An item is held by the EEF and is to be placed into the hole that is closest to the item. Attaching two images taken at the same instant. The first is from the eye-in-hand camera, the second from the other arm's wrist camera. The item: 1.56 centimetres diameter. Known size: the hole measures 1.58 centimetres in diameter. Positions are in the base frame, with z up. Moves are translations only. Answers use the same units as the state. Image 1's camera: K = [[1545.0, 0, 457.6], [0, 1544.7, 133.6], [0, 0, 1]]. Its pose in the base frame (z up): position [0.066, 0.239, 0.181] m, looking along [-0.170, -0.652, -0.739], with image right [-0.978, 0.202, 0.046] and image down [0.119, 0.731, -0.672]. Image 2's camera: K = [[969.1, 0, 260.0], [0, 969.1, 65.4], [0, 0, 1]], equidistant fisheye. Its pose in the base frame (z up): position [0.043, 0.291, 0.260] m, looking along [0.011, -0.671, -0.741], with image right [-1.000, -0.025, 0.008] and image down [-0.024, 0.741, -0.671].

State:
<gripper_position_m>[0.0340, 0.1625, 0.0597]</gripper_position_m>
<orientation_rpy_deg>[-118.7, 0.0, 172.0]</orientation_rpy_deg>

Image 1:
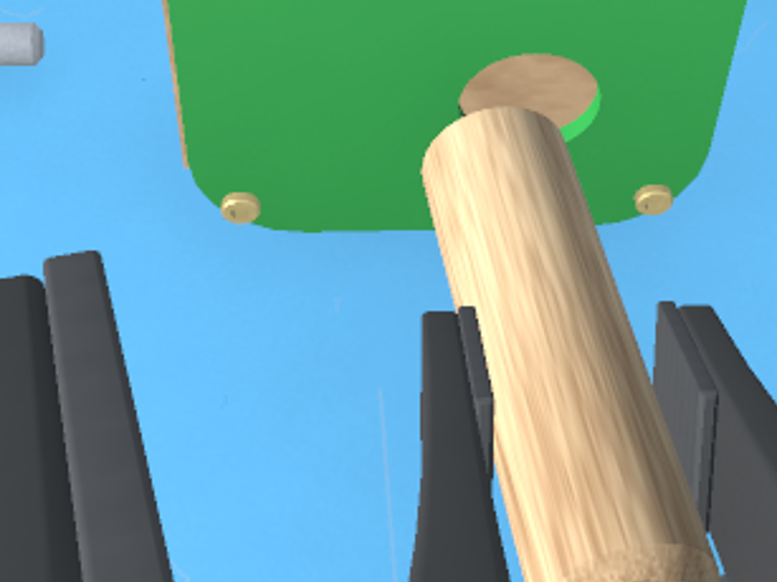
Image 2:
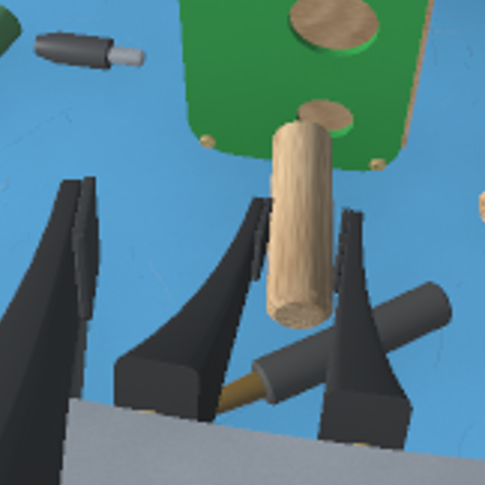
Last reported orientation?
[-118.7, 0.0, 172.0]

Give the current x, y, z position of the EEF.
[0.0340, 0.1625, 0.0597]
